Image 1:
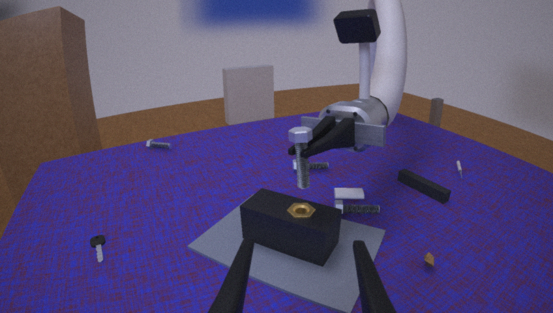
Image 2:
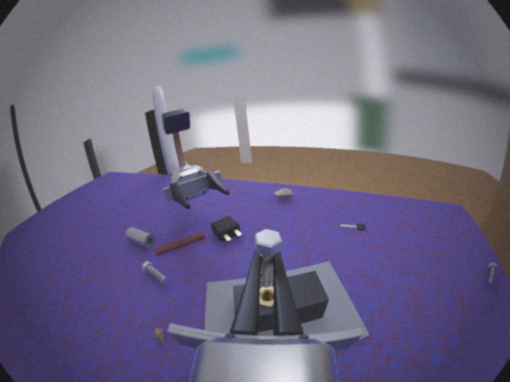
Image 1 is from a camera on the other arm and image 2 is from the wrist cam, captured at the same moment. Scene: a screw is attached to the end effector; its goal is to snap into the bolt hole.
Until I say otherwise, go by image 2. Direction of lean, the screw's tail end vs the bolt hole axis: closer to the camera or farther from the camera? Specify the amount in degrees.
0.0 deg
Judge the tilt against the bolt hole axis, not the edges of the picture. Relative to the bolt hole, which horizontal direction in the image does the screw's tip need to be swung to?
Right
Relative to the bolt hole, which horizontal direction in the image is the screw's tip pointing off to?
Left
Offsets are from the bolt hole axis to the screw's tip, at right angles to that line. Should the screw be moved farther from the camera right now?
Yes
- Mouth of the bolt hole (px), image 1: (301, 209)
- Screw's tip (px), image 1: (303, 186)
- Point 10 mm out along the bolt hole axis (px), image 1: (301, 200)
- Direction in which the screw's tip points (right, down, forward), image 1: [0.08, 0.94, 0.34]
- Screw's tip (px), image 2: (265, 283)
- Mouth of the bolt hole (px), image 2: (267, 295)
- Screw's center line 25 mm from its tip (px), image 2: (266, 265)
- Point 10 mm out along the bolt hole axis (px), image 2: (267, 290)
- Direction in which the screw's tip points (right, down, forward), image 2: [0.01, 0.90, 0.44]
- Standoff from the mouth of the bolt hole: 25.4 mm
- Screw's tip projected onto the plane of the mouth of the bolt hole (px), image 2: (267, 297)
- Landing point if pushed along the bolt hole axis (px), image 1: (303, 208)
